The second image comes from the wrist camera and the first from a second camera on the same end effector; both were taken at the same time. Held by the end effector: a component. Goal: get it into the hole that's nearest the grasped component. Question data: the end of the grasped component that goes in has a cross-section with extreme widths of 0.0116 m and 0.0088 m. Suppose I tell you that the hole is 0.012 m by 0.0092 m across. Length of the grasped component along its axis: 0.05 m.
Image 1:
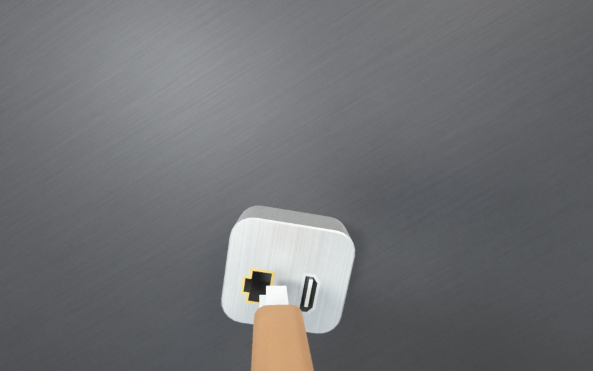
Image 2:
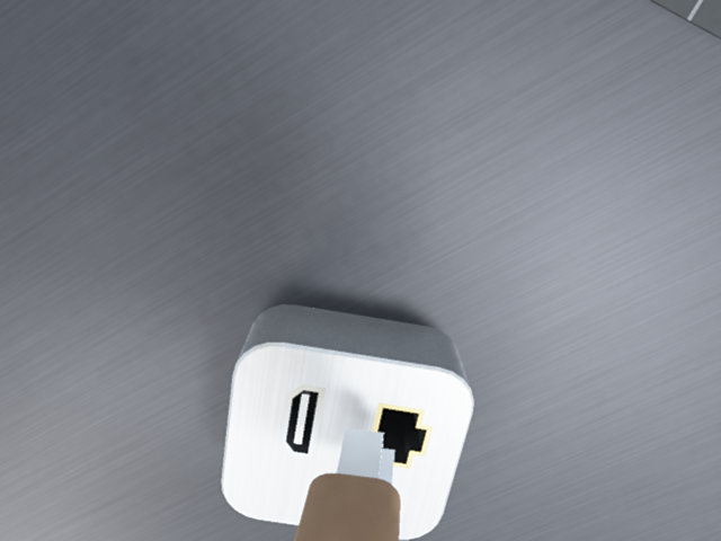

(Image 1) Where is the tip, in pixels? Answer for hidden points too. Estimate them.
(275, 301)

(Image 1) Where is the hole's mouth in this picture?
(259, 287)

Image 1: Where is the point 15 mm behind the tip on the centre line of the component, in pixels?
(277, 331)

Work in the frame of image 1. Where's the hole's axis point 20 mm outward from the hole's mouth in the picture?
(252, 322)

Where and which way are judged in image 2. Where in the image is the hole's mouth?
(394, 436)

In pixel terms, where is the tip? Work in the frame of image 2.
(362, 457)

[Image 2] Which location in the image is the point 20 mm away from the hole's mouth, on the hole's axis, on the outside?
(402, 517)

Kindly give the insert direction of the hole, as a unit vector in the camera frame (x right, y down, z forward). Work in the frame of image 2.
[0.02, -0.35, 0.94]

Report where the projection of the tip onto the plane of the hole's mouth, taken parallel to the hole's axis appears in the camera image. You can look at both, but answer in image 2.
(362, 431)

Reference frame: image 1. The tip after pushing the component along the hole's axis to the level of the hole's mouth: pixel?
(276, 289)

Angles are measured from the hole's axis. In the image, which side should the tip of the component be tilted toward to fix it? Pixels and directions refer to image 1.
Right

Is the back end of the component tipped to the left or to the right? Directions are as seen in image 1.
right

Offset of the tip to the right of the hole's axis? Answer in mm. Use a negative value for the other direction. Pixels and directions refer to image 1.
6.2

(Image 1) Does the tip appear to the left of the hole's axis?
No

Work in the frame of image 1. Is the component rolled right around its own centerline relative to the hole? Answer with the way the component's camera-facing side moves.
No
